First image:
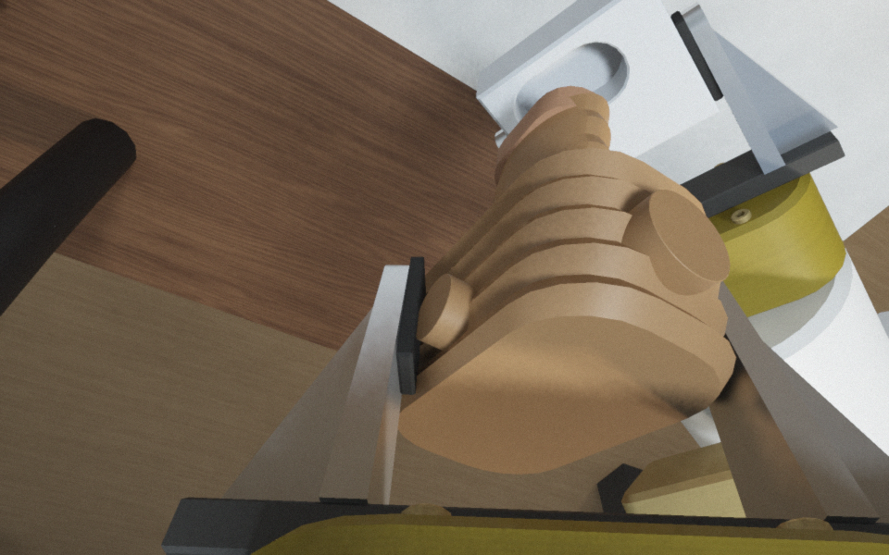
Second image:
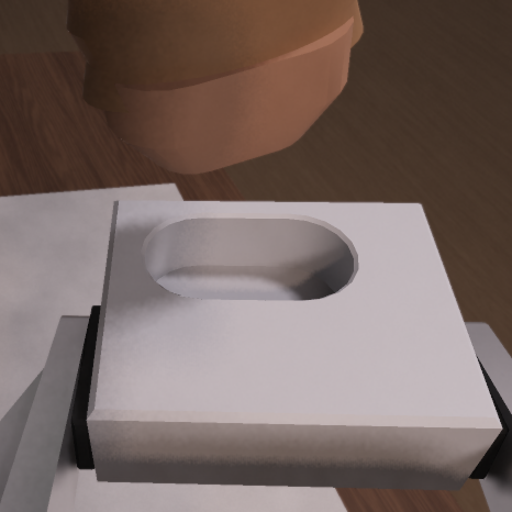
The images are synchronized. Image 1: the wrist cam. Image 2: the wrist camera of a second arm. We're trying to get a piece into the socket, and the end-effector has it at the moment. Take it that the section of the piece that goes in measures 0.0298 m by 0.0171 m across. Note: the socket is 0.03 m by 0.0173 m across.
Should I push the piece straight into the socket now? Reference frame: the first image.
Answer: Not yet. Swing the piece's rear end 4.4 degrees to the right and 4.7 degrees toward the viewer, pivoting on its tip. Roll it 19.6 degrees clockwise, as seen from its rear end. Move the piece 5 mm to the right and 1 mm away from the viewer. Then push it straight in.

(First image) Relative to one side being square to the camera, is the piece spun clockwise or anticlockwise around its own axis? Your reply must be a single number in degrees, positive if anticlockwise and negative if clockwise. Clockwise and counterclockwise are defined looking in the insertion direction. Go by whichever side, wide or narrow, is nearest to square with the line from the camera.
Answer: -35.6

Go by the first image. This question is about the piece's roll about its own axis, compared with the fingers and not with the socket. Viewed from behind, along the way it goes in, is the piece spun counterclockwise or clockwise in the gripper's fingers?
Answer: clockwise
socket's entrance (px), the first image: (569, 91)
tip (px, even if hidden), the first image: (550, 123)
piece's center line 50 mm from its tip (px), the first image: (541, 287)
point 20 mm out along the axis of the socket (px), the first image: (574, 132)
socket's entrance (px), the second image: (248, 253)
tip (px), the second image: (227, 135)
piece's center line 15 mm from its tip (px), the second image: (222, 19)
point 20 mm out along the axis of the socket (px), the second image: (263, 130)
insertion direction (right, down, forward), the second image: [0.01, 0.66, 0.75]
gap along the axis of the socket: 17 mm
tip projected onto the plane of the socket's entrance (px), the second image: (220, 237)
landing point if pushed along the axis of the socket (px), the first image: (548, 90)
